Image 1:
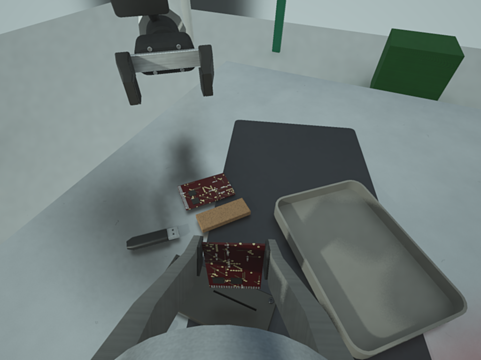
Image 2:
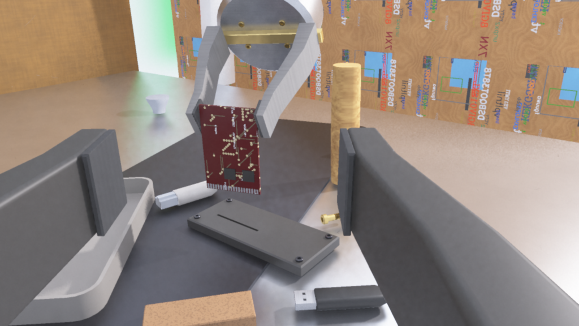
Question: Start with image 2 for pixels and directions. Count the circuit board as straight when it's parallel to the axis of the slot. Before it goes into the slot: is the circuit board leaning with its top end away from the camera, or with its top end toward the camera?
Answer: toward
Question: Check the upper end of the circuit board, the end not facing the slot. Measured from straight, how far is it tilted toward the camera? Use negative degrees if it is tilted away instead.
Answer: 3°
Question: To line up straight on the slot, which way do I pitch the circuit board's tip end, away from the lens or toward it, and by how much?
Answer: Toward the lens, 3°
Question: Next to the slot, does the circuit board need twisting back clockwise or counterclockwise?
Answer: clockwise
